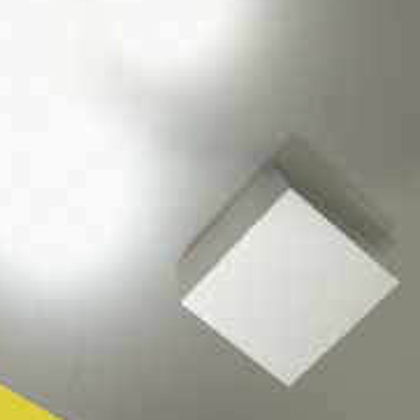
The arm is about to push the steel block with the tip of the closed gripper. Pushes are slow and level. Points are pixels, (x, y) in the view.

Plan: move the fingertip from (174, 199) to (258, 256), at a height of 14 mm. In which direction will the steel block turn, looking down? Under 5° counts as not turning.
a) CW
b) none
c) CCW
b
